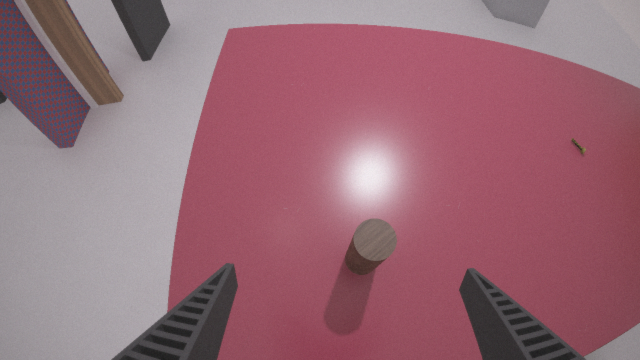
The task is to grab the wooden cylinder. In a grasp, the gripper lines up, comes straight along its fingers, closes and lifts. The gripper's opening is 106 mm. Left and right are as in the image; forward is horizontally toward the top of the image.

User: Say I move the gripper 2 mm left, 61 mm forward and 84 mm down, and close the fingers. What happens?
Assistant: It slips out of the fingers as they lift.
